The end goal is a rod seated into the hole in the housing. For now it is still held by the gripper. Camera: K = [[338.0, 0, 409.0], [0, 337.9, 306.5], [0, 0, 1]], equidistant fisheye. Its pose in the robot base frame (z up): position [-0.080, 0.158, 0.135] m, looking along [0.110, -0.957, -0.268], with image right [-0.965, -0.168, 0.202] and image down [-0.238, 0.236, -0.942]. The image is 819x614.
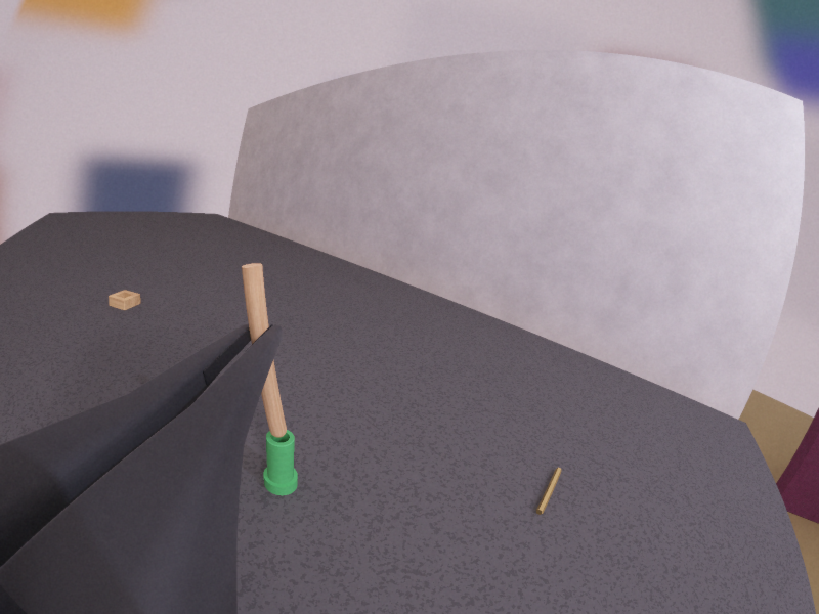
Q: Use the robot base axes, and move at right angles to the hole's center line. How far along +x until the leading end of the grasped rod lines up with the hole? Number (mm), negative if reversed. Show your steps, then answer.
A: Move right ≈ 0.3 mm, along [-0.88, -0.47, 0.00]
Move to the far side ≈ 1.0 mm, along [0.47, -0.88, 0.00]
x: 0.3 × -0.88 + 1.0 × 0.47 = 0.2 mm
Answer: 0.2
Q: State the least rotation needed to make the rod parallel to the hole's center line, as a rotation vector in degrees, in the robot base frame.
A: [5, -10, 0]
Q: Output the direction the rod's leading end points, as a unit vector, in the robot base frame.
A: [-0.17, -0.08, -0.98]
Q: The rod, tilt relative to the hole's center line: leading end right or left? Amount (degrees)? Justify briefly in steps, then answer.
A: Leading end at [279, 435]
50 mm back along its center line: [259, 332]
If it were straight, that would be at [283, 333]
The difference has a component of 24.1 px left
At about 2.56 px/mm, that's 24.1 / 2.56 = 9.4 mm
Its upper end leans asin(9.4 / 50) = 11° that way, so its leading end points right
Answer: Right, 11°
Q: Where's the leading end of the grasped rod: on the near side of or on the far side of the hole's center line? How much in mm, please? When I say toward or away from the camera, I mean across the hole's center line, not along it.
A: Near side, 1.0 mm
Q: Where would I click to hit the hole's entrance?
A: [280, 436]
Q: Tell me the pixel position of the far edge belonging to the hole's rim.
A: [280, 430]
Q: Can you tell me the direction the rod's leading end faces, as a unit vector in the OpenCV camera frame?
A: [-0.02, 0.95, 0.32]
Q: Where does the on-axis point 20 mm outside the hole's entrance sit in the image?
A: [280, 400]
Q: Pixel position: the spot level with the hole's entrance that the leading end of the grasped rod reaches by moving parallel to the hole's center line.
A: [279, 437]
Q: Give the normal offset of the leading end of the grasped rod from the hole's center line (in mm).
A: 1.0 mm
